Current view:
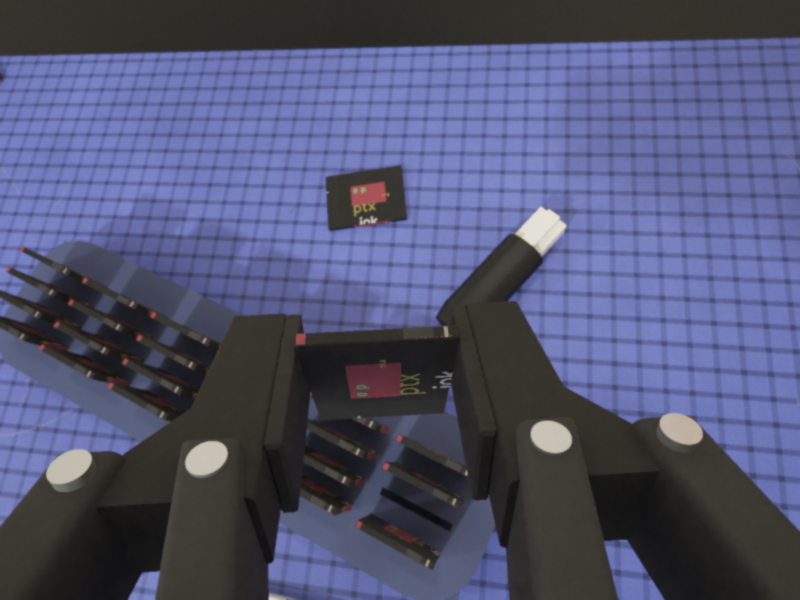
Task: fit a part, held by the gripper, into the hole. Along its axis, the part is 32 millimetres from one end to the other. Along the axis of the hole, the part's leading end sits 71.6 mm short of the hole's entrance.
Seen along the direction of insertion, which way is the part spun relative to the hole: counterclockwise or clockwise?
It's spun counterclockwise.
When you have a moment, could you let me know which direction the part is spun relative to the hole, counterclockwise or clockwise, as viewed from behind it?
Counterclockwise
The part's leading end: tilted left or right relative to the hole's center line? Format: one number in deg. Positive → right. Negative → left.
-8.0
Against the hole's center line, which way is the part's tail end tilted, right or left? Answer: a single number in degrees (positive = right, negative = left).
8.0
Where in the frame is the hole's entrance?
[415, 509]
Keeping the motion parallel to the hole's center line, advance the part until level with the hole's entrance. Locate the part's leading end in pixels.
[419, 433]
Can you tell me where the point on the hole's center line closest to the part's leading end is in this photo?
[372, 537]
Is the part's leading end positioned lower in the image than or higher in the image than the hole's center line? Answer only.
higher
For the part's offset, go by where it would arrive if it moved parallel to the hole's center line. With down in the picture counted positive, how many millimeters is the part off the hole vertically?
-23 mm
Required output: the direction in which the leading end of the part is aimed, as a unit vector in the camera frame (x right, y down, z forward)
[-0.01, 0.53, 0.85]
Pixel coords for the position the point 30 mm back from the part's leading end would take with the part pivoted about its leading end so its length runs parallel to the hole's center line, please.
[347, 391]
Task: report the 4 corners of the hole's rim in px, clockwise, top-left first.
[382, 486], [453, 524], [449, 532], [379, 494]
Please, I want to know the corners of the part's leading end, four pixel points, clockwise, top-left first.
[321, 410], [442, 403], [443, 413], [321, 420]
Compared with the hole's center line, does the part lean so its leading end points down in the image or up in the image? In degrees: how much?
down, 14.5 deg
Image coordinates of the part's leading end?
[382, 411]
